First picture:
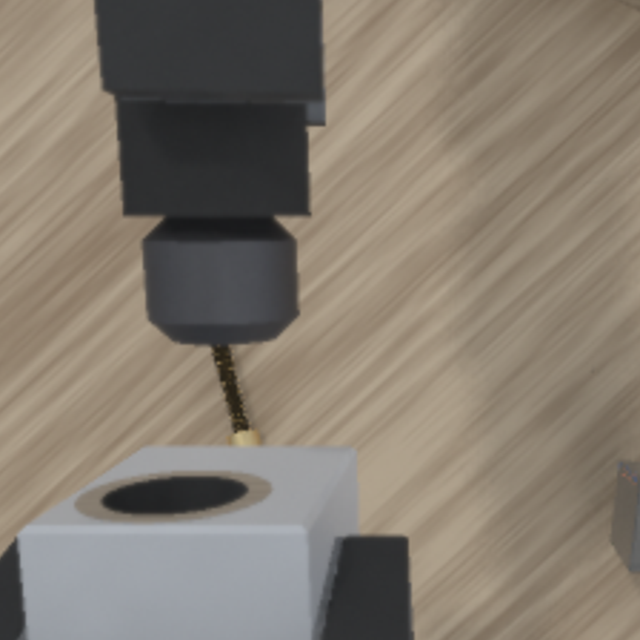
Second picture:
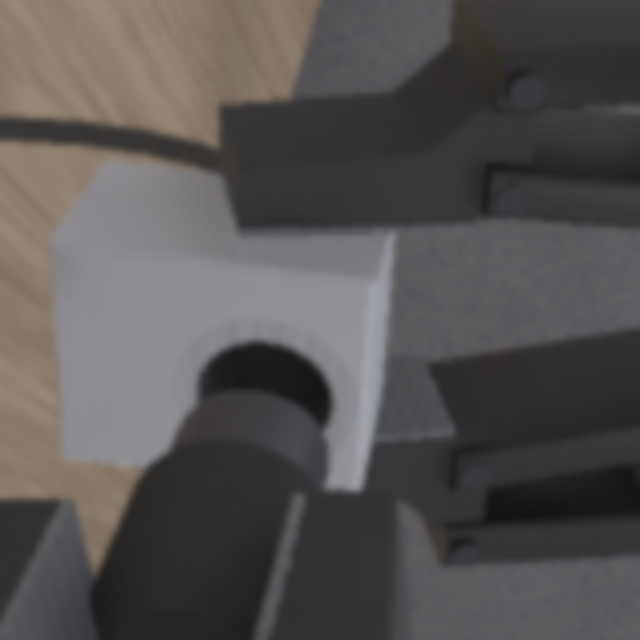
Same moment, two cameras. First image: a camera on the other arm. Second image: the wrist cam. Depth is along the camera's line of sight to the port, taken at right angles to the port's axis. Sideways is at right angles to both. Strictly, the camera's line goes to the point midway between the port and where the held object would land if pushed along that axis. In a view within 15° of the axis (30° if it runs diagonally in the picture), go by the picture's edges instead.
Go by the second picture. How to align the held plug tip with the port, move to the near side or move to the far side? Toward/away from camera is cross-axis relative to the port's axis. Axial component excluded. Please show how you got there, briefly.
The second picture: tip at [257, 441], port at [265, 398]
The first picture: tip at [225, 338], port at [176, 494]
Let g be the gap along the axis, d the offset away from the second picture's camera, and s the offset to the right in the second picture
s ≈ 0.7 mm
In the second picture it looks 4.8 mm out along the axis: 0.58 g + 0.81 d = 4.8
In the first picture it looks 17.6 mm out along the axis: 0.96 g + 0.14 d - 0.23 s = 17.6
Solving: g = 19.7 mm, d = -8.2 mm
Answer: far side
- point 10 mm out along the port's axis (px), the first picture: [170, 415]
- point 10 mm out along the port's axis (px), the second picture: [249, 445]
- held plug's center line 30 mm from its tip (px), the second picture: [195, 628]
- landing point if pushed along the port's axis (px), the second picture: [287, 348]
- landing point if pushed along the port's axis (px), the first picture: [234, 500]
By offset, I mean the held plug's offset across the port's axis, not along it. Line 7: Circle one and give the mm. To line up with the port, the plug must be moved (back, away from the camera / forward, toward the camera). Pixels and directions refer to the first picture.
Back, away from the camera, 4.8 mm
